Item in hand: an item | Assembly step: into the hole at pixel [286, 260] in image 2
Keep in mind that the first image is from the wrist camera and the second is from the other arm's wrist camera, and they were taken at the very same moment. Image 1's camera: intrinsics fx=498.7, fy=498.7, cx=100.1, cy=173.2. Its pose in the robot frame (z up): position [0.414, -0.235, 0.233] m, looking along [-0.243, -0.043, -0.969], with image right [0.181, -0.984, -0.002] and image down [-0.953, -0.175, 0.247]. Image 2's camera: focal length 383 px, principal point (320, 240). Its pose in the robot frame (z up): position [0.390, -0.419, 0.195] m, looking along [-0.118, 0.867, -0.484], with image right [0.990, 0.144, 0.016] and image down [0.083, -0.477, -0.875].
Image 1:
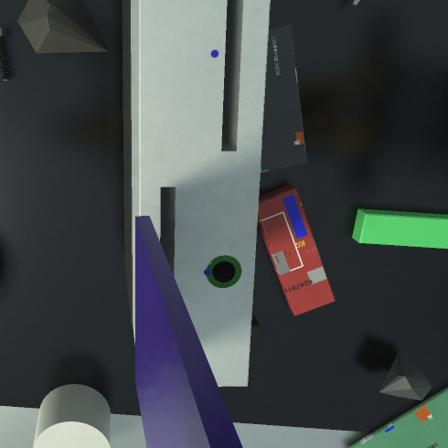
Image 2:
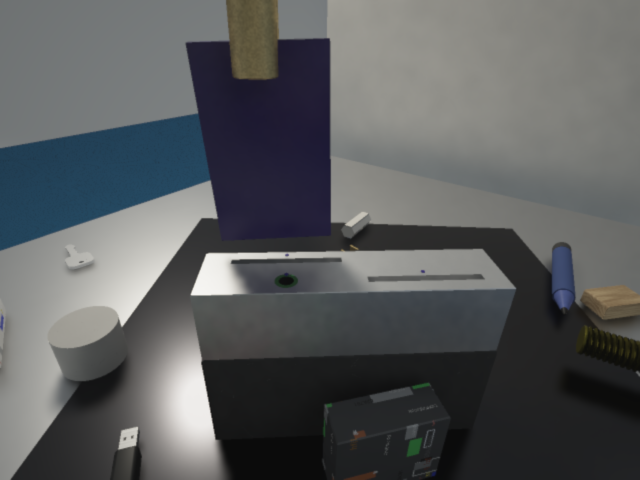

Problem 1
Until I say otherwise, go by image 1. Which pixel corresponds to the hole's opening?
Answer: (167, 272)

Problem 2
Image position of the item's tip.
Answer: (141, 303)

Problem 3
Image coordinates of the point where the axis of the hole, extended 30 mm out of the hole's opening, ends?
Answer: (183, 328)

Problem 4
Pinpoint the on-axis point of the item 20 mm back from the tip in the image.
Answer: (152, 346)

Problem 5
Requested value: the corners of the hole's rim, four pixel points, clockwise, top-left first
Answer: (160, 187), (175, 186), (172, 351), (159, 351)

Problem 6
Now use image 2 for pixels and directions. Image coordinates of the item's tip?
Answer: (276, 236)

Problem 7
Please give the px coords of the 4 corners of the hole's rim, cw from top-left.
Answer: (231, 259), (341, 257), (342, 262), (230, 264)

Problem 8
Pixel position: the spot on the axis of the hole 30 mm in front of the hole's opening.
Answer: (285, 203)

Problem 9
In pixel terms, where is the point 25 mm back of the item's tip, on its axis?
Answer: (272, 189)

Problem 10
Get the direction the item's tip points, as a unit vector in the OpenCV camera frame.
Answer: [0.02, 0.85, 0.53]

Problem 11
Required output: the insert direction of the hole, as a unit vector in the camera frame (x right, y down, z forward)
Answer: [-0.02, 0.88, 0.48]

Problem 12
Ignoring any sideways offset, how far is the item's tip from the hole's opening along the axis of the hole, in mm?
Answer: 9.0 mm

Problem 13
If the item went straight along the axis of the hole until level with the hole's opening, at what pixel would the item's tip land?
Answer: (277, 252)

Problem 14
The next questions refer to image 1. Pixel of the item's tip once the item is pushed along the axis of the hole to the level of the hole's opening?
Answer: (139, 288)

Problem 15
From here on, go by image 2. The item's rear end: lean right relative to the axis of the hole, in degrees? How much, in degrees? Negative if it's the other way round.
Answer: -2.3

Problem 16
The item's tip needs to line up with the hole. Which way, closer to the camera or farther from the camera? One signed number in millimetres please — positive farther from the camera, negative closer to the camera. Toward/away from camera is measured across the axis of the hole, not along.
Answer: -8.4

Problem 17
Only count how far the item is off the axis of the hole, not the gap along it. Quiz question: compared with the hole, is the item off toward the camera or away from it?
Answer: Away from it

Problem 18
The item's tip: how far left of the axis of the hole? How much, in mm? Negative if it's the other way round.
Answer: 4.4

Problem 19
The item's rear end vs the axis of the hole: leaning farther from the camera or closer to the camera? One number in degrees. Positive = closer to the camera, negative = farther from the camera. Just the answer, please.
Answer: 2.9

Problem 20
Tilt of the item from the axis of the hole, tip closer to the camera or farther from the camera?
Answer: Farther

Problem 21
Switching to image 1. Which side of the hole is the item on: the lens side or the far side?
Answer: the far side
